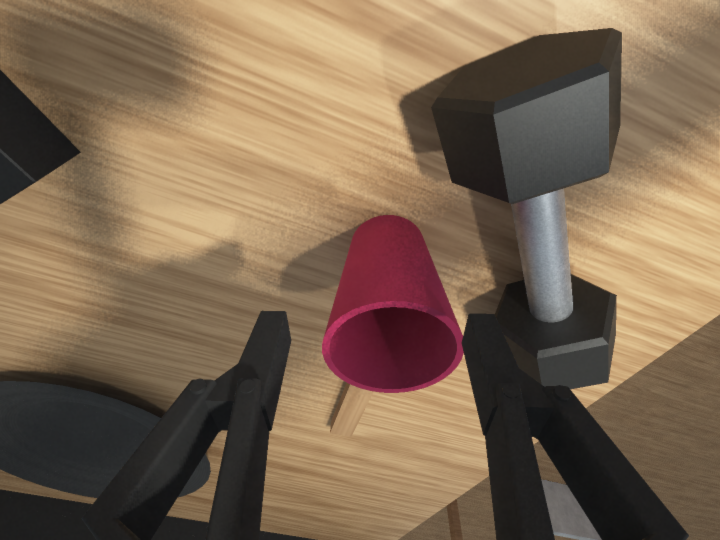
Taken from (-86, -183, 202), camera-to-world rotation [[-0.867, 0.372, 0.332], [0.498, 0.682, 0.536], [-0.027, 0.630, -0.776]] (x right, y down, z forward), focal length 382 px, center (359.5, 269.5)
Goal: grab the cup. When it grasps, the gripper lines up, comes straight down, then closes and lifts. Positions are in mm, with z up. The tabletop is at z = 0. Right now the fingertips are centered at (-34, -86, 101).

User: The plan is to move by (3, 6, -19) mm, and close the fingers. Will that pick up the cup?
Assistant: No.
